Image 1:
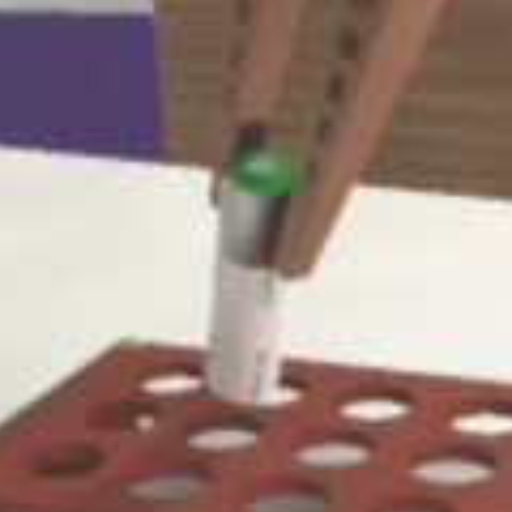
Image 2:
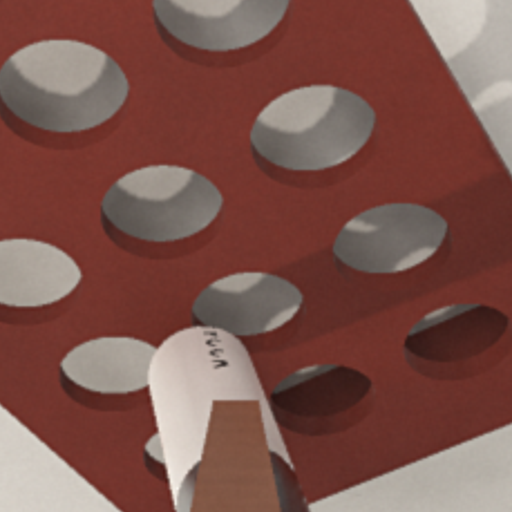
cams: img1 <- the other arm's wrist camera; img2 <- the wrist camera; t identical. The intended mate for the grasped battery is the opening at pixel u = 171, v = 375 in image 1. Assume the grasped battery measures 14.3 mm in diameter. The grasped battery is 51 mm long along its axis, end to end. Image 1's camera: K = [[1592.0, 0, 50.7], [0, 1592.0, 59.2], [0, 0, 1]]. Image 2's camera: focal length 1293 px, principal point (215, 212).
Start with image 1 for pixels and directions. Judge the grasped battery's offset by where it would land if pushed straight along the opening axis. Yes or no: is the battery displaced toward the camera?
Yes
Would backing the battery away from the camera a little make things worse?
No
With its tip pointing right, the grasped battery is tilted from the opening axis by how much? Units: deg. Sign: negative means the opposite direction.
-7
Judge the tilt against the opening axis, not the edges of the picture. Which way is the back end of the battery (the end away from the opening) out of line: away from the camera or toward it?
Toward it
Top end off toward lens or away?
toward
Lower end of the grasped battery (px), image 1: (240, 378)
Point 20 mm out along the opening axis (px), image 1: (163, 285)
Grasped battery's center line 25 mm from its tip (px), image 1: (250, 279)
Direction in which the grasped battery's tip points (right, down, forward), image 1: [-0.01, 0.85, 0.52]
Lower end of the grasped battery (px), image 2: (200, 373)
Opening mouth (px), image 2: (195, 455)
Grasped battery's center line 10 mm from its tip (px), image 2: (210, 406)
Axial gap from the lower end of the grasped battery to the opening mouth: 7.6 mm
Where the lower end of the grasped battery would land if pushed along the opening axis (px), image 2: (197, 332)
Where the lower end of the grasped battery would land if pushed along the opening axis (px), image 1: (243, 415)
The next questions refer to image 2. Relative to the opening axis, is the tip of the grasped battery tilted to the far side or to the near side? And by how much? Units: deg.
Far side, 22 deg
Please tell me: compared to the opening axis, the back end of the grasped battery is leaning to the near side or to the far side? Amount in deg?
Near side, 22 deg
